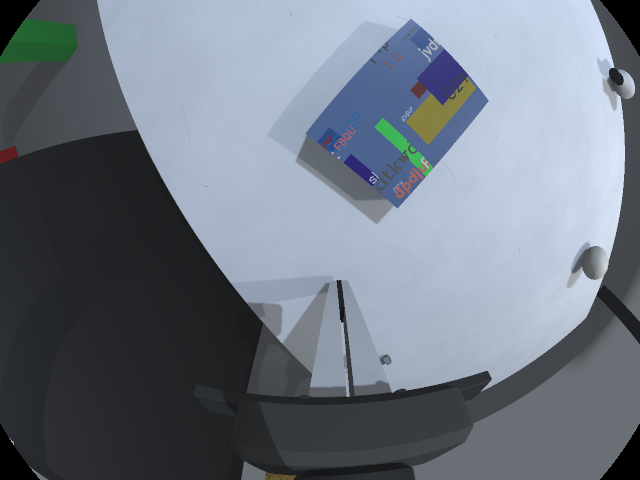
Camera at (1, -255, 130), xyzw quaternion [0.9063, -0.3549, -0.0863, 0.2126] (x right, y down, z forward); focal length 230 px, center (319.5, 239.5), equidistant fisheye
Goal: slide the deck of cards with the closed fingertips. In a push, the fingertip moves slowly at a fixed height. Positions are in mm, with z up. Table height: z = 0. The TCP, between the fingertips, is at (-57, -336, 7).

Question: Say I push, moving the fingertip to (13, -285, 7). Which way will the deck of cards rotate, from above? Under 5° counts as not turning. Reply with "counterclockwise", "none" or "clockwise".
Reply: none
